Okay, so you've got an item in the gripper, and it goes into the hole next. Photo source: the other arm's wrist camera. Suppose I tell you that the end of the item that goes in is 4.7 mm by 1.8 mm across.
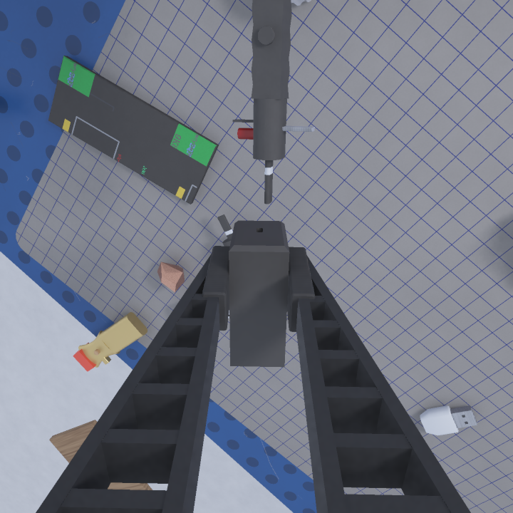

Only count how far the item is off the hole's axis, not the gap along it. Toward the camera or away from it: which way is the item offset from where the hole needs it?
Away

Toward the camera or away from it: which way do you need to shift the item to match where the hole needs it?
Toward

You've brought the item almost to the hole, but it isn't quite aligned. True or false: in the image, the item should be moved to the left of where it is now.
True

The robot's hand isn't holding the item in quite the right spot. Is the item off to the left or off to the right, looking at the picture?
It's off to the right.

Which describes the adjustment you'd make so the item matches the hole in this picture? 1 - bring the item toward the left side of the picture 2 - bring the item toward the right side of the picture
1
